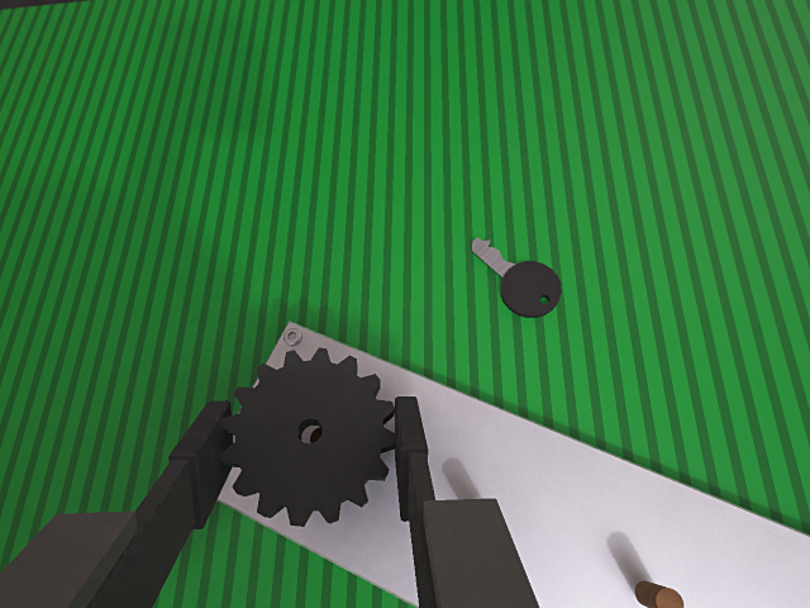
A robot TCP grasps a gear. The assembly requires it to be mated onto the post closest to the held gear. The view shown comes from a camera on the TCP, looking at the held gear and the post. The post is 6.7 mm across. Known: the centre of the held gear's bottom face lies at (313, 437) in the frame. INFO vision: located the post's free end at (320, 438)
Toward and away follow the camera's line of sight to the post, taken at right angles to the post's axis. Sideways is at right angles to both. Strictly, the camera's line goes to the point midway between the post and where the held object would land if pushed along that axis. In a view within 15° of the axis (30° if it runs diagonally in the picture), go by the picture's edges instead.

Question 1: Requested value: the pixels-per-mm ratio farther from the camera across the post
3.1

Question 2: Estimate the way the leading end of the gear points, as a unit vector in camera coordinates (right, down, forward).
[-0.05, 0.40, 0.91]

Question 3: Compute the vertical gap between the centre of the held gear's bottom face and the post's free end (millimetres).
6

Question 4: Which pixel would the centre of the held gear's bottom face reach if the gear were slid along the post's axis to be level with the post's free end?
(318, 439)

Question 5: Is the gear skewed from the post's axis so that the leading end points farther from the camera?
yes

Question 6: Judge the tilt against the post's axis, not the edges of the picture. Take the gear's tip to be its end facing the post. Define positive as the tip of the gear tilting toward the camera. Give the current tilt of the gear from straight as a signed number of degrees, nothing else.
-8.1

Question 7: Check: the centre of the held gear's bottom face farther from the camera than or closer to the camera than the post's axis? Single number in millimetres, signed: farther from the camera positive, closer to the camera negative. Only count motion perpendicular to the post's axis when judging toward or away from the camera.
0

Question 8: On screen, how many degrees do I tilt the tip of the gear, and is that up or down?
5.5°, up

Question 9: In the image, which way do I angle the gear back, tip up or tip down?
Tip up
